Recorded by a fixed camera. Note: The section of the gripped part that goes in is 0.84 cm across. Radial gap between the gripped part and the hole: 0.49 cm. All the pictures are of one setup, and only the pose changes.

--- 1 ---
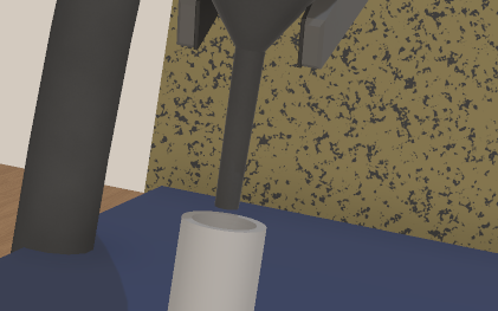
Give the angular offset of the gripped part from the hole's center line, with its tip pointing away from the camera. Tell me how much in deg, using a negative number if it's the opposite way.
0
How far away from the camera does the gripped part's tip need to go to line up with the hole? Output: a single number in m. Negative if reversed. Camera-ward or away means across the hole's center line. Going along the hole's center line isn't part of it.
0.000
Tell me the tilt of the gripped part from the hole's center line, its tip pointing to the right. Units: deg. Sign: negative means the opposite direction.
0

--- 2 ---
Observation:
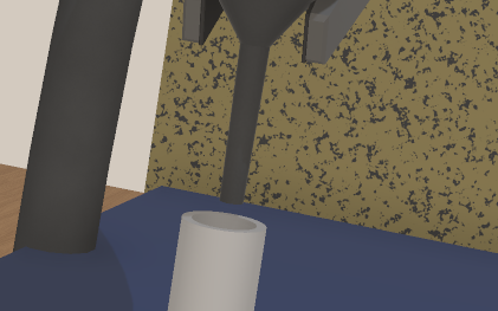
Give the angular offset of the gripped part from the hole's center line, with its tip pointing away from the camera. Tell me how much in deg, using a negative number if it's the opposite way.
0
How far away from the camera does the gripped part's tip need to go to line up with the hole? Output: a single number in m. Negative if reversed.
-0.003
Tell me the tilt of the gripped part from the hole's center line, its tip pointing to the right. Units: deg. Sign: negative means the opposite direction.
0

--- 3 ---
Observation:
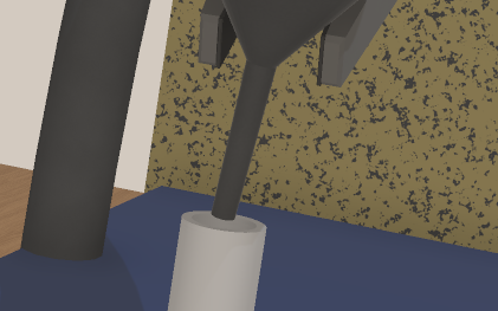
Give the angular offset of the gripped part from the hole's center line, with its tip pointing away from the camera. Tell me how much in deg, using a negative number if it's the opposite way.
7
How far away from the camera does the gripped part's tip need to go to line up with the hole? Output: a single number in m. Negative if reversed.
0.005
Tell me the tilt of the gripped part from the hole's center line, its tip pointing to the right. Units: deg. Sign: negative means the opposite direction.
-5

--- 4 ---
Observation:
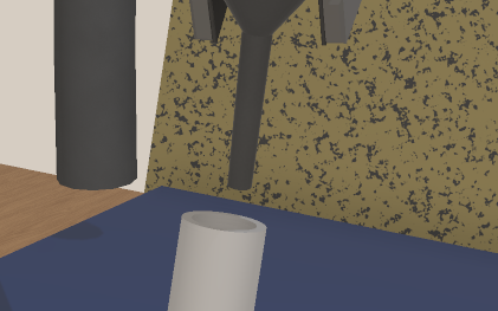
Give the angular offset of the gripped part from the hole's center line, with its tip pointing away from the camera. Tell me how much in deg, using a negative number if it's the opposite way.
11
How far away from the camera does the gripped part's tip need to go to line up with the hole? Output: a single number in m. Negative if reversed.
0.004
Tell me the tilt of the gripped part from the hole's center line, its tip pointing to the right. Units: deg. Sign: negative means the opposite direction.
2

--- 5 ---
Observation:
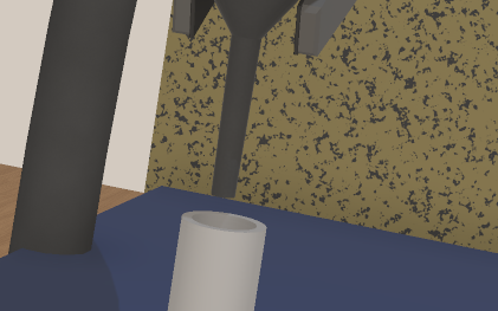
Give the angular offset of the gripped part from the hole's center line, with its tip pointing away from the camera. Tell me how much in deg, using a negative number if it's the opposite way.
0
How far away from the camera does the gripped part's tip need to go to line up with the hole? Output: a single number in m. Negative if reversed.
0.002
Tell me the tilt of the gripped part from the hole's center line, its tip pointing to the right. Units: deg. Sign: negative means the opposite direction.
0

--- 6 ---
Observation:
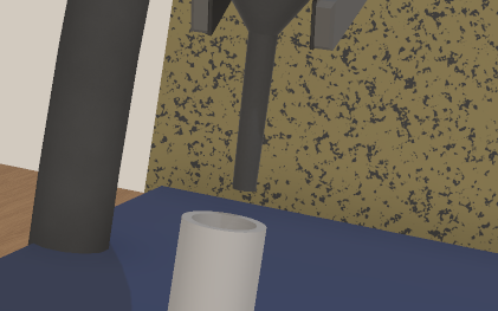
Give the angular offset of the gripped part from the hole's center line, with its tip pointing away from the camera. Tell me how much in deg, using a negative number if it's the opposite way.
-1
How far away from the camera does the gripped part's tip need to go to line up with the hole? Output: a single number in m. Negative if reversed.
-0.010
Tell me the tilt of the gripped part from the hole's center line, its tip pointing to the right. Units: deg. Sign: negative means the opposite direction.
2

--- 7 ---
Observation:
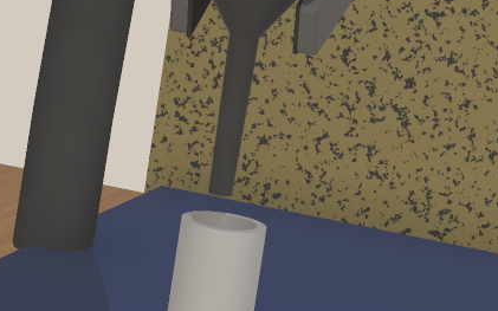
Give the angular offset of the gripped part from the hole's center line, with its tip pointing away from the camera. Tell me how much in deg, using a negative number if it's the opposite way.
0
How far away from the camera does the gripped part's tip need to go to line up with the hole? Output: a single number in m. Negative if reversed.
-0.002
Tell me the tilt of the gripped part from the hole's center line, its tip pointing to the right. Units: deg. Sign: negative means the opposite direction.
0
